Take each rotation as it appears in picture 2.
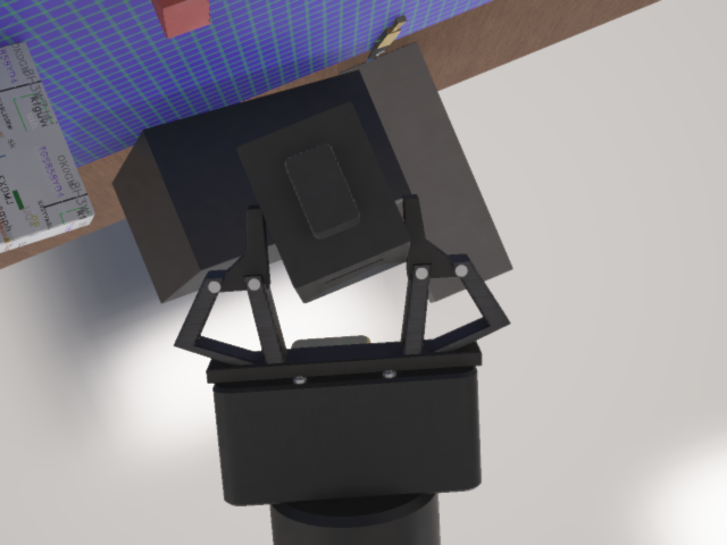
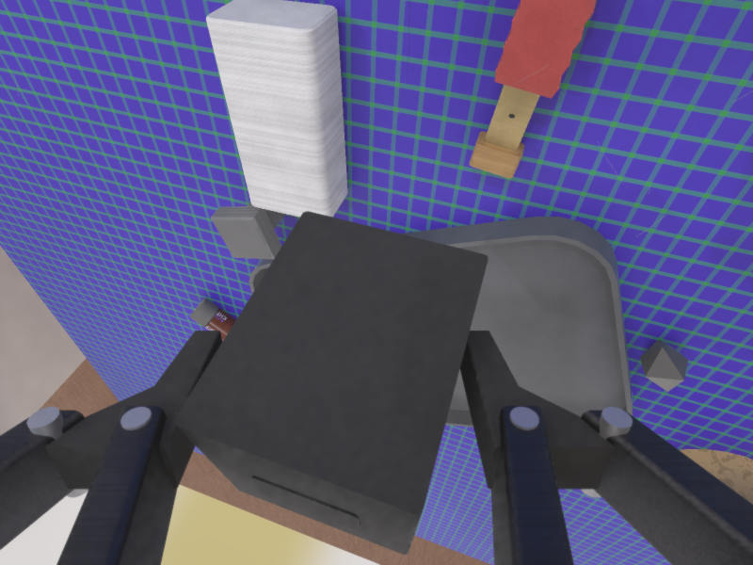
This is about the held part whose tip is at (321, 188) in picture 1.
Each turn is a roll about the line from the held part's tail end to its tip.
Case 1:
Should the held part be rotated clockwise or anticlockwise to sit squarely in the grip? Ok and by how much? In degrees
Anticlockwise, 19 degrees
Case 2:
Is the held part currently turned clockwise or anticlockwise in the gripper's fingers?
Clockwise
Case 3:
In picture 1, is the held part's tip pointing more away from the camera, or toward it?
Toward
